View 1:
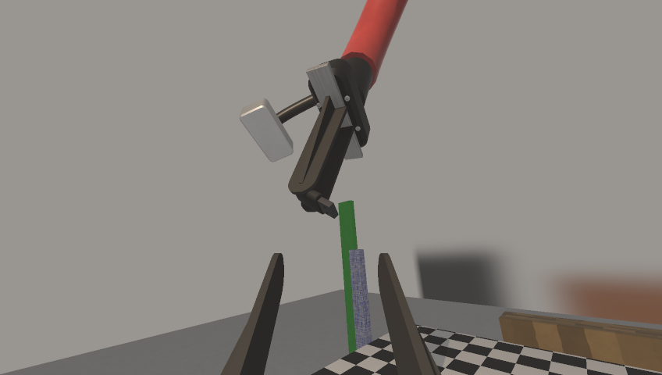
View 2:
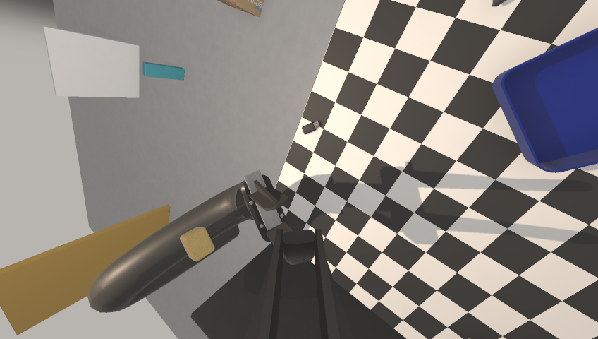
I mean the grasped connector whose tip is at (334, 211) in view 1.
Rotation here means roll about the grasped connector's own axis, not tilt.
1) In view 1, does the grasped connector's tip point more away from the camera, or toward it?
toward
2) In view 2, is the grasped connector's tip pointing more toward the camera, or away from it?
away
